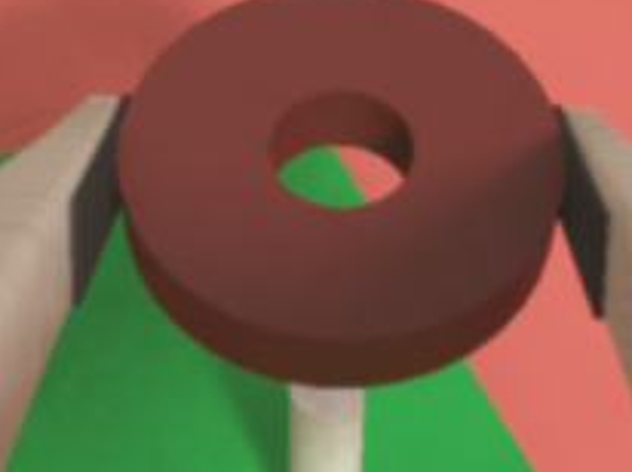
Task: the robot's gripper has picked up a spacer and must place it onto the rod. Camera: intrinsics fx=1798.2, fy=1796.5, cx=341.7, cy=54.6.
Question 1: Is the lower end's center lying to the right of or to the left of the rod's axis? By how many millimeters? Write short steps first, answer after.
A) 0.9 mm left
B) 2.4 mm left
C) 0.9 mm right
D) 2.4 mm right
Lower end at [339, 201], rod at [326, 386]
Gap along the axis ≈ 31.3 mm
Pushed straight on, it lands at [334, 391]
Its miss has a component of 7.9 px to the right
Scale that way ≈ 9.1 px/mm
Offset = 7.9 / 9.1 = 0.9 mm
Answer: C
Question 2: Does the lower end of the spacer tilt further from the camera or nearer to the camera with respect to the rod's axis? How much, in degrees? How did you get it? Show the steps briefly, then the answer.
If it were straight, the spacer would be seen about 42° from end-on
It's seen about 36° from end-on
Its top leans 42 - 36 = 6° nearer to the camera, so its lower end points further from the camera
Answer: further, 6°
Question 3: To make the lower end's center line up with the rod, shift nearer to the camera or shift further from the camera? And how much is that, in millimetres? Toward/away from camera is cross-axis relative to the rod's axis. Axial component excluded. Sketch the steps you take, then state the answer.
Lower end at [339, 201], rod at [326, 386]
Gap along the axis ≈ 31.3 mm
Pushed straight on, it lands at [334, 391]
Its miss has a component of 4.3 px nearer to the camera
Scale that way ≈ 7.51 px/mm
Offset = 4.3 / 7.51 = 0.6 mm
Answer: further, 0.6 mm
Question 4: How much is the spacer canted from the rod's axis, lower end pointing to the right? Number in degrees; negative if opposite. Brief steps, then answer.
Lower end at [339, 201]
10 mm back along its center line: [342, 139]
If it were straight, that would be at [341, 131]
The difference has a component of 1.0 px to the right
At about 10.67 px/mm, that's 1.0 / 10.67 = 0.1 mm
Its top leans asin(0.1 / 10) = 1° that way, so its lower end points to the left
Answer: -1
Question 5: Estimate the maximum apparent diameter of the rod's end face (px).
74 px
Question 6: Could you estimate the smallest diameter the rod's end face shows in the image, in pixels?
61 px
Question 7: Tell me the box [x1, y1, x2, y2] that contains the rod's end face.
[289, 356, 363, 418]
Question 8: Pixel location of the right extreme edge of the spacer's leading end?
[553, 207]
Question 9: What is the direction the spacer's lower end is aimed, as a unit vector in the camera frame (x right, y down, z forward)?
[-0.03, 0.65, 0.76]
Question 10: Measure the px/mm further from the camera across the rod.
7.5
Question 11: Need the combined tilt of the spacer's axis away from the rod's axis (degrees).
6°
